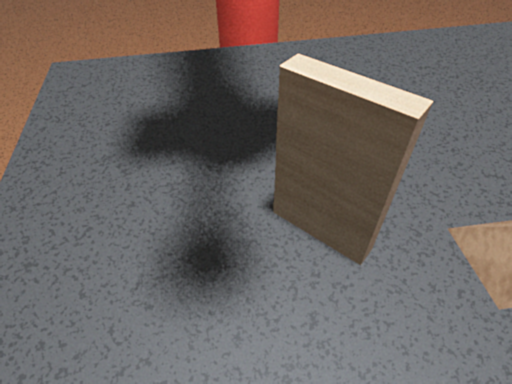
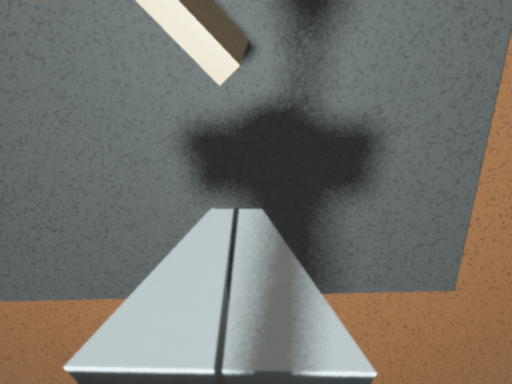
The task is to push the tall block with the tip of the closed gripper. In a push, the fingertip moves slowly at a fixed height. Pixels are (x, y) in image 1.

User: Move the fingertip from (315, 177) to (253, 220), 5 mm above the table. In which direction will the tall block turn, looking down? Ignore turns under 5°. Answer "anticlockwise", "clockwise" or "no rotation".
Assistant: anticlockwise

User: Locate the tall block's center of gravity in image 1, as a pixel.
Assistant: (332, 171)
